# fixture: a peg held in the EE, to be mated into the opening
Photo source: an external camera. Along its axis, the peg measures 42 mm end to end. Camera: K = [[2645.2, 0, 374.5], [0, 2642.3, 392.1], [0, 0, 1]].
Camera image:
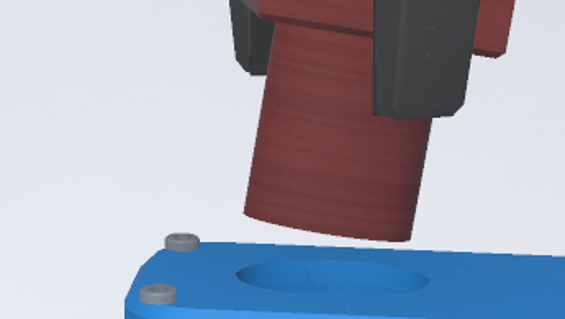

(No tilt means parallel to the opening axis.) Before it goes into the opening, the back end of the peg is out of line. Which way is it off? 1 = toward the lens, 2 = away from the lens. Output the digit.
2

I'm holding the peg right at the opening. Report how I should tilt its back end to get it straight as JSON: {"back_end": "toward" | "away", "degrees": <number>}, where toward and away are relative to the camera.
{"back_end": "toward", "degrees": 6.3}

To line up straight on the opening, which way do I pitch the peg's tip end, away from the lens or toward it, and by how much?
Away from the lens, 6.3°

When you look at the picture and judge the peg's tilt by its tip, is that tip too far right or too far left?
The tip is too far left.

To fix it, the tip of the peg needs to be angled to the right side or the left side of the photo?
It needs to be angled to the right side.

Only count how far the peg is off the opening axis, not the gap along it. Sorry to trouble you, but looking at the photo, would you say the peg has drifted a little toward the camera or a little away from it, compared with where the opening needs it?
away

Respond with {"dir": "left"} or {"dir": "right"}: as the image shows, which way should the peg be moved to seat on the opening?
{"dir": "right"}
